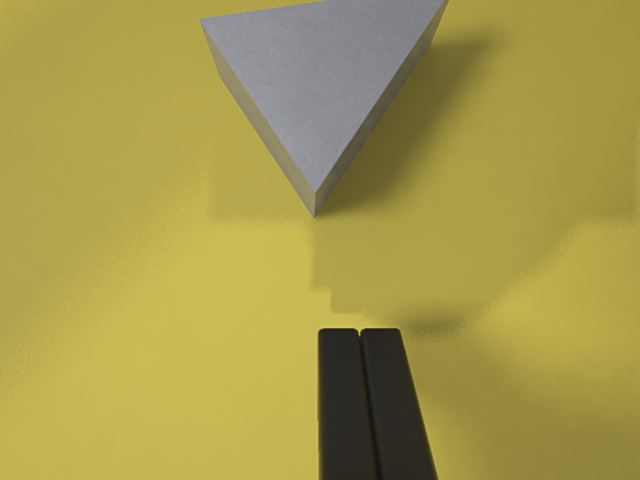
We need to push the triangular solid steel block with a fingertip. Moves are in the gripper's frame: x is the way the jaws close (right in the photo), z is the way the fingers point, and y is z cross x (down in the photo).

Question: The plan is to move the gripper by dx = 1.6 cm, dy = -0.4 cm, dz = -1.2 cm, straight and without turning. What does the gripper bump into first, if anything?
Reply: Nothing

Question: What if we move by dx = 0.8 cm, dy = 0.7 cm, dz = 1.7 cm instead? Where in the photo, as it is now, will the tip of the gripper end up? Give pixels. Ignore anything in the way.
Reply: (383, 340)

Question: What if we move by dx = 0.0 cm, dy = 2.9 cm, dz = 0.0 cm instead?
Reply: (353, 461)
